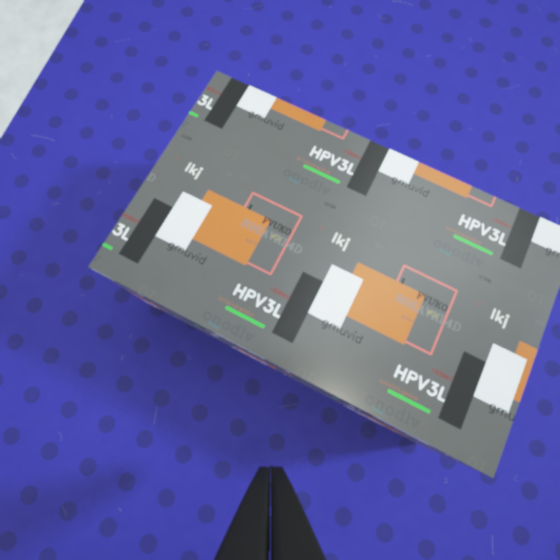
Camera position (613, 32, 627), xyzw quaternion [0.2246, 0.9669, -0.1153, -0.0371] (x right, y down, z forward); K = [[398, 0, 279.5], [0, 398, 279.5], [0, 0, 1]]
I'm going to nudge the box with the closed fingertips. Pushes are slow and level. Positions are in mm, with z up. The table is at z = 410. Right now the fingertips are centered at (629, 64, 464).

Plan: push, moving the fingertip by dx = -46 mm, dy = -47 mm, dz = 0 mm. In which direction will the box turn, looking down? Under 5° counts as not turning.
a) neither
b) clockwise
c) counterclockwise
a

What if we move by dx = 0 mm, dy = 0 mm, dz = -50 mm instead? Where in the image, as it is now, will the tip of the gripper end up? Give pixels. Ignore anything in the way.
(270, 451)

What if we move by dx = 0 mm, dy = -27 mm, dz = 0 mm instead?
(240, 408)

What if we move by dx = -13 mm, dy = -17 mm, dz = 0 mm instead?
(281, 417)
